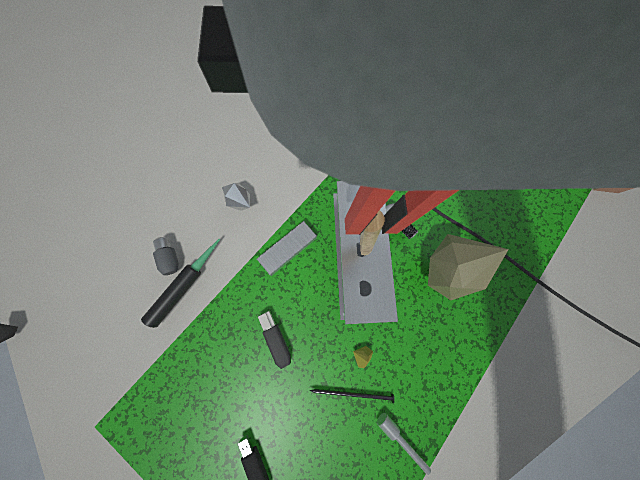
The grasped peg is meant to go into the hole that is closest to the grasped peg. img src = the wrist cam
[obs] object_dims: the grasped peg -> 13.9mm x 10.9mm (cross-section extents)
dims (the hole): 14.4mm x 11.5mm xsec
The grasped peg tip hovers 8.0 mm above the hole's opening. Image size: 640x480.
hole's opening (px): x=361, y=249
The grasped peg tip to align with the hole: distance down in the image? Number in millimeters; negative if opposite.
0
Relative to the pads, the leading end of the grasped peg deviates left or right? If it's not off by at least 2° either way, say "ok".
right
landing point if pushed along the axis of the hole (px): x=362, y=249
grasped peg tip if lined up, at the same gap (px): x=363, y=247
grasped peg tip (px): x=364, y=247
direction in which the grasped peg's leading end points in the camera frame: [0.15, 0.20, 0.97]
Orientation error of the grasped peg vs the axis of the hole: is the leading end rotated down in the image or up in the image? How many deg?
up, 0.8°
